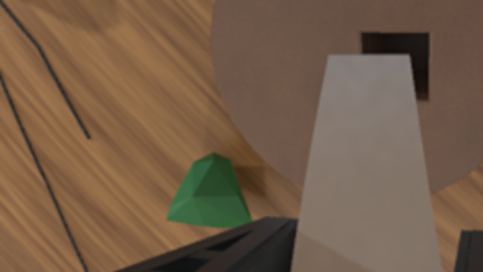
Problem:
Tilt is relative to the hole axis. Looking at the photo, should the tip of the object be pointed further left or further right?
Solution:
It should be pointed further right.
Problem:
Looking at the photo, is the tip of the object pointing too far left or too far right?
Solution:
It's pointing too far left.
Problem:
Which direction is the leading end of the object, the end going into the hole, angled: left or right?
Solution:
left
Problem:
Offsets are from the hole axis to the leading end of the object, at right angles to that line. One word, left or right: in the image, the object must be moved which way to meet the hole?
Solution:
right
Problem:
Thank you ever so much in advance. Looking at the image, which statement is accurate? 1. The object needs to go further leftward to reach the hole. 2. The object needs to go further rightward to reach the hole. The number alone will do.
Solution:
2
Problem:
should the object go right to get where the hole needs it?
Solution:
yes
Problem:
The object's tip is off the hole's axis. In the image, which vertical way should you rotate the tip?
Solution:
Down
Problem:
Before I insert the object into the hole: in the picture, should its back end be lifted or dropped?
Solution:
Lifted
